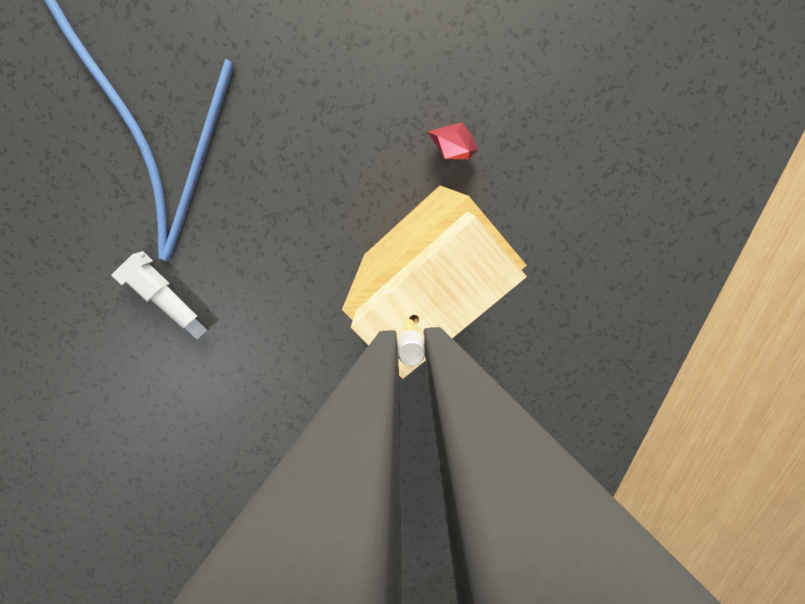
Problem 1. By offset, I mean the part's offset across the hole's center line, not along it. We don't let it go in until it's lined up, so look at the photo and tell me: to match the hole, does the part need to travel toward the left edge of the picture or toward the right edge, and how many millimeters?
Toward the right edge, 2 mm
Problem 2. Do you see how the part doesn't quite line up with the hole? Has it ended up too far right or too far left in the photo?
It's ended up too far left.
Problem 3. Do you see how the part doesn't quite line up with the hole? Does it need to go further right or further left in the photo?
It needs to go further right.
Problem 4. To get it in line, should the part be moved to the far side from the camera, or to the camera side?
To the camera side, 2 mm.
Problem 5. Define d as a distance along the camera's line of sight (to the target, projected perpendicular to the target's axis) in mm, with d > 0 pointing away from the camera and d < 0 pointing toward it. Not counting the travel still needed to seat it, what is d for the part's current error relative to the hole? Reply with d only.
2
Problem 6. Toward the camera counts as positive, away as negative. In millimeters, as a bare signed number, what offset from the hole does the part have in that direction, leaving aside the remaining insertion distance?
-2
